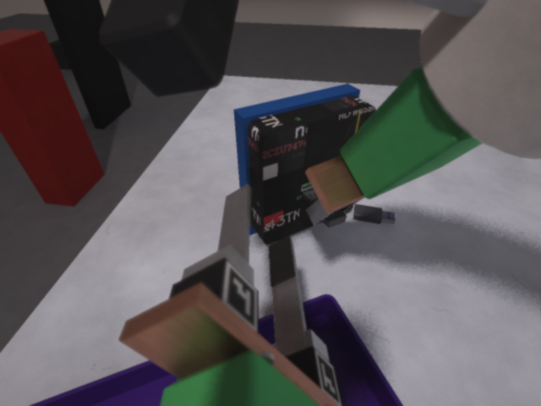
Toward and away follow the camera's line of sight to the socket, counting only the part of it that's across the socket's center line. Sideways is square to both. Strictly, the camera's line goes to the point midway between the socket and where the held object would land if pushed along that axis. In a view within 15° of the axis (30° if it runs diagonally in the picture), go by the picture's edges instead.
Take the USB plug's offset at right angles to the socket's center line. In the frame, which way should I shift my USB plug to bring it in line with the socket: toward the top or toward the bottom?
top
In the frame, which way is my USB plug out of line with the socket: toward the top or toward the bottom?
bottom
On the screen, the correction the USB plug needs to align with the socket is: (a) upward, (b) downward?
(a) upward
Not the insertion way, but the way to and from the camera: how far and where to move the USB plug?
5.7 mm closer to the camera
